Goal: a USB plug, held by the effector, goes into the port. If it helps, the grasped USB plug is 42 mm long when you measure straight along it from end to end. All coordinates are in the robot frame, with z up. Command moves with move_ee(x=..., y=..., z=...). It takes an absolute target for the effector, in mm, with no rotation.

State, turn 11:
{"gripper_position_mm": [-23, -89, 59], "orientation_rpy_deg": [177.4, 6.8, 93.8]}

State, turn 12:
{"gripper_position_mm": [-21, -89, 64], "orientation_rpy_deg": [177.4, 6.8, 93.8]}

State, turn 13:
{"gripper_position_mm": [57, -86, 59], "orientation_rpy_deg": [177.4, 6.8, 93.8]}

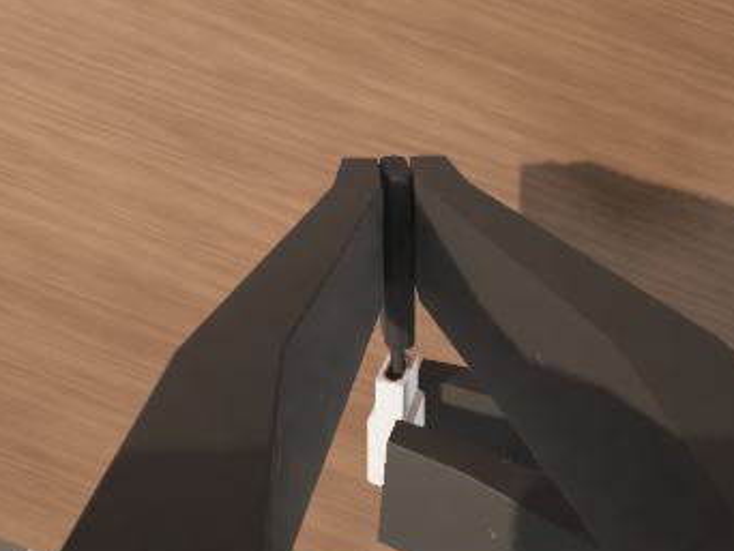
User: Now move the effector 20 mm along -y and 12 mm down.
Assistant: move_ee(x=57, y=-106, z=47)
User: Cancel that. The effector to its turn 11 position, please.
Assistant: move_ee(x=-23, y=-89, z=59)
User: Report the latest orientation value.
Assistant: [177.4, 6.8, 93.8]
